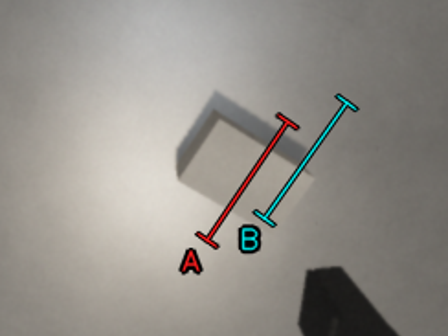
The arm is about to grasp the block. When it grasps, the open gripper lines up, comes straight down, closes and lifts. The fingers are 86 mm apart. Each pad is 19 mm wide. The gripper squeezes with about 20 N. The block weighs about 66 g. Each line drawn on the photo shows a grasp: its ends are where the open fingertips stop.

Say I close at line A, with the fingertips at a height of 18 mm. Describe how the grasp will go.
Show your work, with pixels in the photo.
Open fingertips: [207, 240] and [287, 121]
Way in: clear.
The fingers overlap it by 7 mm from their tips.
Width at the pads: 42 mm
Once gripped, the pads press on it head-on.
Weight: about 66 g
Center of mass: [244, 172], 3 mm horizontally from the middle of where it's gripped
The pads can hold that.
Answer: It's held firmly, and lifts cleanly.
